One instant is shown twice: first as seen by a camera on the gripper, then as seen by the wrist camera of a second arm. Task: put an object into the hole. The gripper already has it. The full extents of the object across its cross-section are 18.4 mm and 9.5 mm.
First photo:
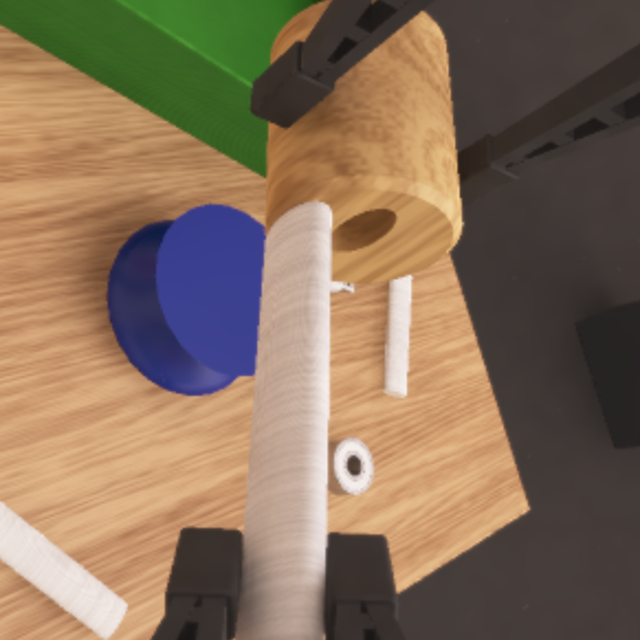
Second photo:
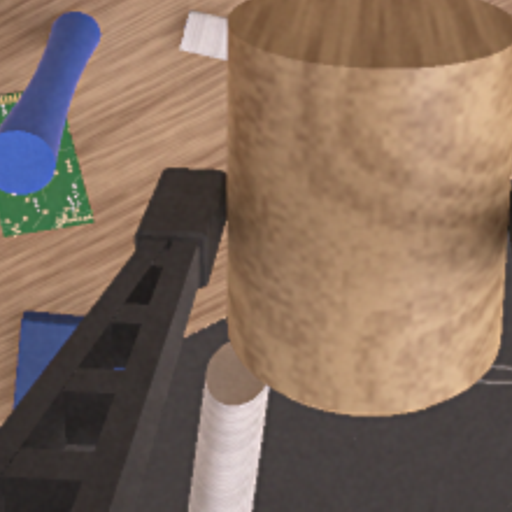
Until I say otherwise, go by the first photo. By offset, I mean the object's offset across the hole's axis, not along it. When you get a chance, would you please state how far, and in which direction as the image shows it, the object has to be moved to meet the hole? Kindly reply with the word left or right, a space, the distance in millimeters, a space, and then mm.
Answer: right 12.5 mm

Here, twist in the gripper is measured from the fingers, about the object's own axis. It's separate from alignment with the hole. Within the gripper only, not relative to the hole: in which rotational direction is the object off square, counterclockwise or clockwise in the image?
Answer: Clockwise

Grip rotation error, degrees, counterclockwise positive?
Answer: -32°

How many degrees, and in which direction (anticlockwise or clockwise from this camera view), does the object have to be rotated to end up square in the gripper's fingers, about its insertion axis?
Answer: 32°, anticlockwise

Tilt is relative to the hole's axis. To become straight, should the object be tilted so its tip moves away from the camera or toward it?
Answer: It should be tilted so its tip moves toward the camera.

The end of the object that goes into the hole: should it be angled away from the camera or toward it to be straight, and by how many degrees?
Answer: Toward the camera, 9°

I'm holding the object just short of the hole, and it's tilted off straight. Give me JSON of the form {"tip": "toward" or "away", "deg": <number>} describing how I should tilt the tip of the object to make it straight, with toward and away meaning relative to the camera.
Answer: {"tip": "toward", "deg": 9}

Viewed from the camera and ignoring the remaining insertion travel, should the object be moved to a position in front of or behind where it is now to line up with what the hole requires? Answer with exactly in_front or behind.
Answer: behind

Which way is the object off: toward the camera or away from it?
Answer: Toward the camera, 9.8 mm.
